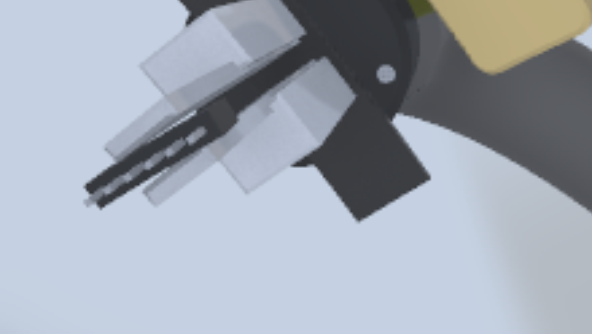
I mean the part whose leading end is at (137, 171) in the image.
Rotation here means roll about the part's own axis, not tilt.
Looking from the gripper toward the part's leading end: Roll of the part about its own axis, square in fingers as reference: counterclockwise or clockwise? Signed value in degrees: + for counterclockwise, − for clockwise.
7
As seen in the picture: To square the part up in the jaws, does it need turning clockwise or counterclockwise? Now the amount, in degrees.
7° counterclockwise
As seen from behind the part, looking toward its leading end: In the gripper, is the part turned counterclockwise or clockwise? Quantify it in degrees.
7° counterclockwise
